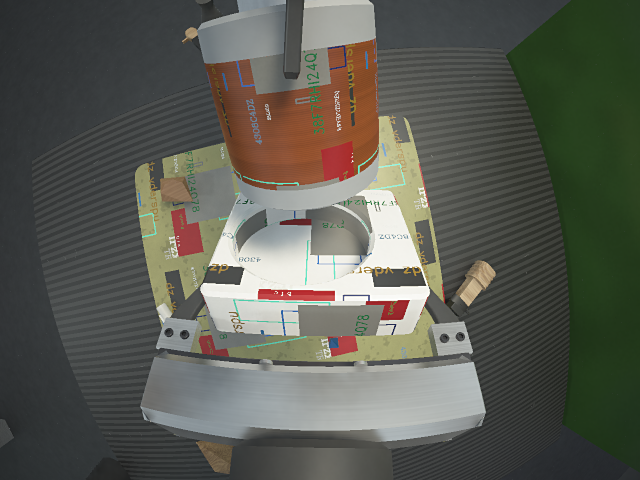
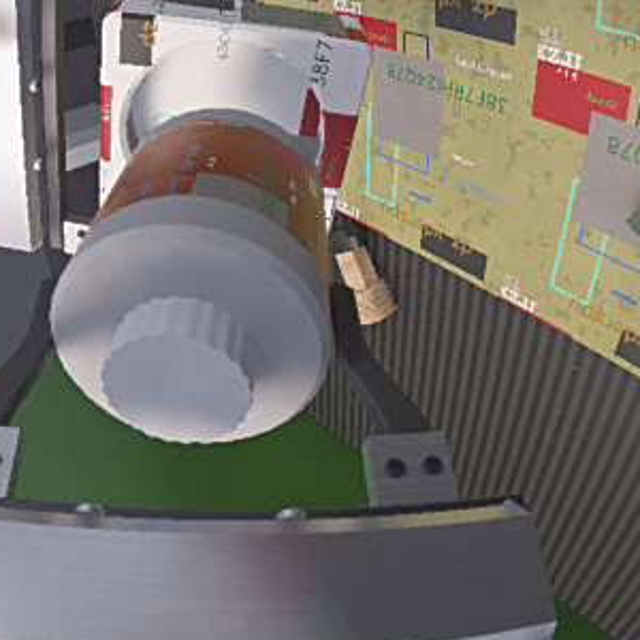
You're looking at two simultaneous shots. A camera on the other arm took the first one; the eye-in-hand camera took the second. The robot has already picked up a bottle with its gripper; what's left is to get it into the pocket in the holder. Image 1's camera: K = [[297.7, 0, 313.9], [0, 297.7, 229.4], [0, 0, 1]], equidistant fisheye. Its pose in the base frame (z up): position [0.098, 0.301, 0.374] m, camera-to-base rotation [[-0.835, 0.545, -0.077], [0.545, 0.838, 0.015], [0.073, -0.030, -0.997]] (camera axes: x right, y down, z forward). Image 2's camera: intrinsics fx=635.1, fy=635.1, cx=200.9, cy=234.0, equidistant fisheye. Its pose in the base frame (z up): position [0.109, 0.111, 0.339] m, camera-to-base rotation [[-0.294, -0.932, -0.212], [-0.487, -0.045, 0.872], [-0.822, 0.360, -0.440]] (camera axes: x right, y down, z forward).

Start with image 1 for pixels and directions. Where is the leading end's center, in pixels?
(307, 169)
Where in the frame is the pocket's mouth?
(301, 230)
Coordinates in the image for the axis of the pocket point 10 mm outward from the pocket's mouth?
(300, 214)
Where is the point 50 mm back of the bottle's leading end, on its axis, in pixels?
(291, 58)
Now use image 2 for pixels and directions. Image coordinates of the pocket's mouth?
(224, 138)
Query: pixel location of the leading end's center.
(222, 201)
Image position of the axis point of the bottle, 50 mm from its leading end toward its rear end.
(198, 298)
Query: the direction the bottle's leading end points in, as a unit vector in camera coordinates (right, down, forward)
[0.14, -0.51, 0.85]
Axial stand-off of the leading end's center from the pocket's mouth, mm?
33 mm
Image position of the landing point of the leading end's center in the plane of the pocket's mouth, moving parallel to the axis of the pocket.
(226, 146)
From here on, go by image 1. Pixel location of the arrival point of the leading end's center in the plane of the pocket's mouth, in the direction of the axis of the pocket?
(308, 229)
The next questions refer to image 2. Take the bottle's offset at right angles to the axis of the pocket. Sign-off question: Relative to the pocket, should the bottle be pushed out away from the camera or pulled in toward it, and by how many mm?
In toward the camera, 4 mm
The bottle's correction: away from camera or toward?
Toward the camera.
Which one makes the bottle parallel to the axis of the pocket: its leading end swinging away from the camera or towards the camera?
Towards
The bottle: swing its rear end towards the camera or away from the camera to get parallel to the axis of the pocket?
Away
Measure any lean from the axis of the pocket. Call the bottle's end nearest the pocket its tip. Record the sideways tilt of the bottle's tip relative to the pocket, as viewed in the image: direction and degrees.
Right, 5°
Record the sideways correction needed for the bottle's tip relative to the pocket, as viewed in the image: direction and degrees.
Left, 5°
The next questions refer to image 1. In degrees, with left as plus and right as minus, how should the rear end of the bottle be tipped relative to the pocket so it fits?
-7°
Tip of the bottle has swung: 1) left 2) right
2
